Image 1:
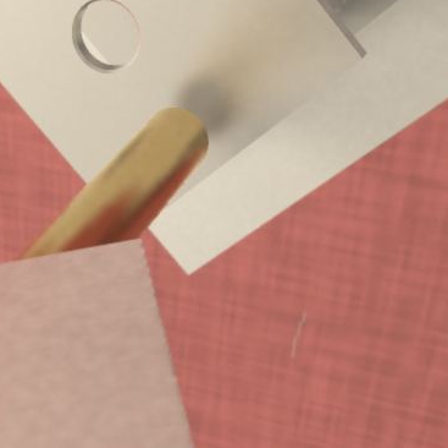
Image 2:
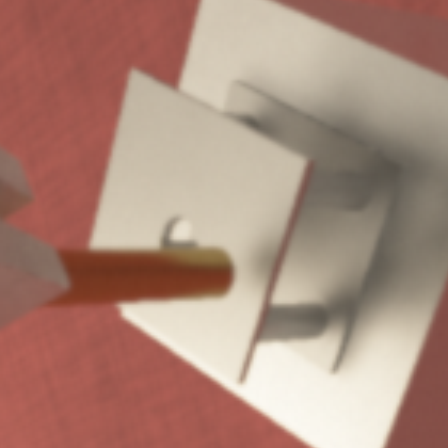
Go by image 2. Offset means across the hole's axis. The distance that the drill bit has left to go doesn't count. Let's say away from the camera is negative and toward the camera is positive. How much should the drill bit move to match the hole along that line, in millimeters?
-10.8 mm
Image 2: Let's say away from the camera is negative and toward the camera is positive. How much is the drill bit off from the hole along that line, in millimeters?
+10.8 mm
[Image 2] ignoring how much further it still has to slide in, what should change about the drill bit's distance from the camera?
make it farther
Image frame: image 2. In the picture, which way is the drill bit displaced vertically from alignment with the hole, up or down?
Down
